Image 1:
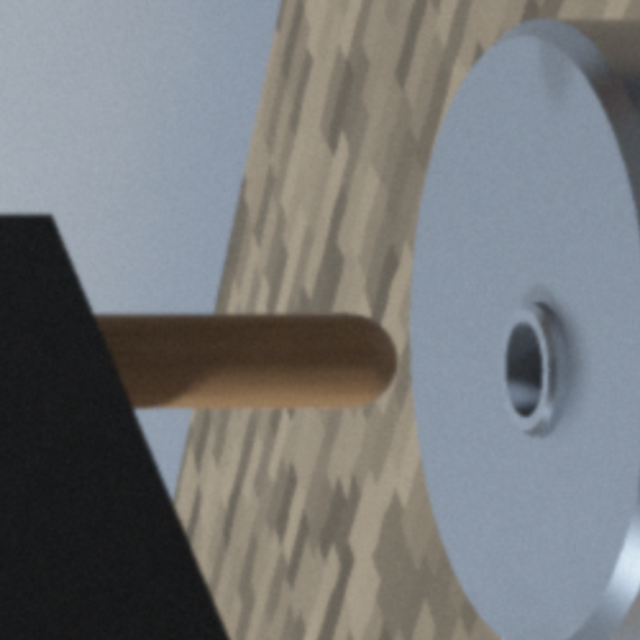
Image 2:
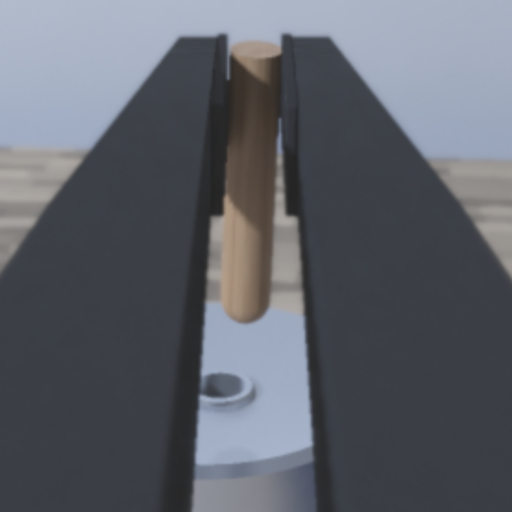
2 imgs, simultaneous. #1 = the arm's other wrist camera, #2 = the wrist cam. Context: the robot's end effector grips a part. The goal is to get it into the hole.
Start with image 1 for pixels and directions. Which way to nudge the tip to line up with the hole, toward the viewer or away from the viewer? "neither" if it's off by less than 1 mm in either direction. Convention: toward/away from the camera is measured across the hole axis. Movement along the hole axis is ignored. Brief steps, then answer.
Image 1: tip at (393, 360), hole at (523, 369)
Image 2: tip at (244, 320), hole at (219, 385)
Let g be the gap along the axis, d the offset away from image 1's camera, and s the offset downward in image 1
s ≈ -0.6 mm
In image 1 it looks 7.9 mm out along the axis: 0.93 g + 0.37 d = 7.9
In image 2 it looks 3.1 mm across the axis (right is positive): -0.61 d - 0.79 s = 3.1
Solving: g = 10.2 mm, d = -4.3 mm
Answer: away
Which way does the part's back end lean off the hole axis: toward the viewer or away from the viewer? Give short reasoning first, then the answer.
If it were straight, the part would be seen about 72° from end-on
It's seen about 68° from end-on
Its back end leans 72 - 68 = 4° toward the viewer, so its tip points away from the viewer
Answer: toward
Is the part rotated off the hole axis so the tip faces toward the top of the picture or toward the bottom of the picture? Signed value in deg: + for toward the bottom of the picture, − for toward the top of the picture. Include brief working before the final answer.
Tip at (393, 360)
10 mm back along its center line: (242, 360)
If it were straight, that would be at (239, 359)
The difference has a component of 0.8 px toward the bottom of the picture
At about 15.51 px/mm, that's 0.8 / 15.51 = 0.1 mm
Its back end leans asin(0.1 / 10) = 1° that way, so its tip points toward the top of the picture
Answer: -1
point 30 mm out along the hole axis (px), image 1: (75, 369)
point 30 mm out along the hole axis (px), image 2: (218, 156)
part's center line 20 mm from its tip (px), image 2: (251, 167)
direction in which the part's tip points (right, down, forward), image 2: [-0.04, 0.97, 0.24]
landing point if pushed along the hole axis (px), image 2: (245, 397)
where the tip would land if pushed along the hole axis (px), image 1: (549, 360)
